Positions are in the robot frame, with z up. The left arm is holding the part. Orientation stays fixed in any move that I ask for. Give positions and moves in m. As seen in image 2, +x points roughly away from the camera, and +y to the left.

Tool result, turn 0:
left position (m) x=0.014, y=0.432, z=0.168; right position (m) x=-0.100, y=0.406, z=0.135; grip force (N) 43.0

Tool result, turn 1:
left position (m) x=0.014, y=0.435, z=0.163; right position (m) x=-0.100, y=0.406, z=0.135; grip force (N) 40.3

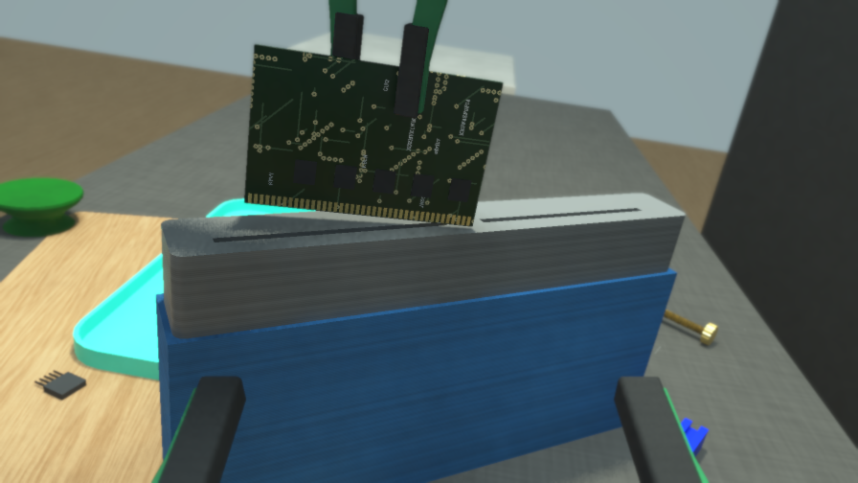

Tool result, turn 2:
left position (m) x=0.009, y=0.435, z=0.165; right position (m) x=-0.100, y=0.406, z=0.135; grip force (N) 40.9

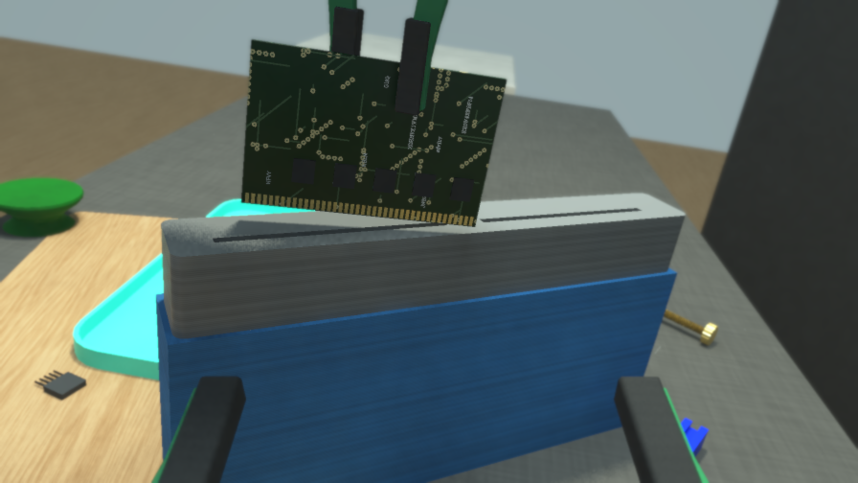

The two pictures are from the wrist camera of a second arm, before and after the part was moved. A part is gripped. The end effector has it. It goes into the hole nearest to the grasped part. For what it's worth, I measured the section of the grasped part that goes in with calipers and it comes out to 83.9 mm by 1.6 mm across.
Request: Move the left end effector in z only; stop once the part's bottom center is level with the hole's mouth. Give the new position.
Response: x=0.009, y=0.435, z=0.160
